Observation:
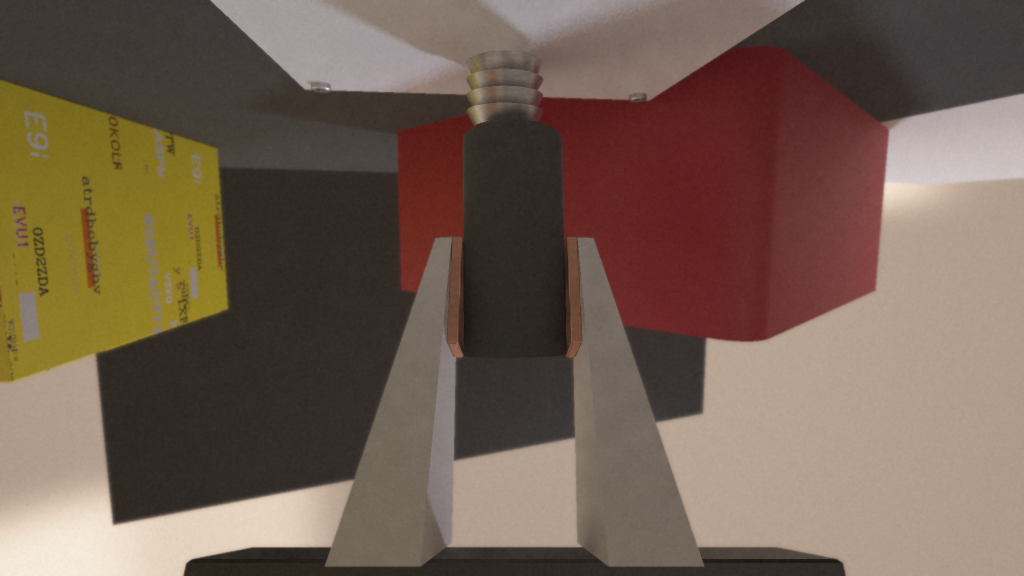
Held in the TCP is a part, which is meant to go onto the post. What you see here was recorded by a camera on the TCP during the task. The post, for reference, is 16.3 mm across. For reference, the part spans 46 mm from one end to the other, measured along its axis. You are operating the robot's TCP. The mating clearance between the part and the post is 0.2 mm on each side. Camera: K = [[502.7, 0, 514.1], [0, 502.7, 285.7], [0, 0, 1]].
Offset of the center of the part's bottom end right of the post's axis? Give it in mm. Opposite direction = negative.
1.6
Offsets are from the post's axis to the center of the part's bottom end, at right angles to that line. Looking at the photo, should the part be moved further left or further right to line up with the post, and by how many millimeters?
Further left, 1.6 mm
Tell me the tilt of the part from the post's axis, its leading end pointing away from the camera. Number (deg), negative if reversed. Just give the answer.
11.6
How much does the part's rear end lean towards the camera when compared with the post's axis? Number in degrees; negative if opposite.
11.6
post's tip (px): (505, 126)
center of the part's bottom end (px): (512, 139)
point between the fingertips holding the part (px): (514, 247)
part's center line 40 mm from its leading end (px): (515, 326)
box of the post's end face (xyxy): [475, 120, 534, 132]
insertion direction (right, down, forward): [0.00, -0.99, -0.12]
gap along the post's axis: 2.7 mm
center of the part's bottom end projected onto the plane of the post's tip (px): (512, 126)
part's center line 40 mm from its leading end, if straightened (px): (512, 323)
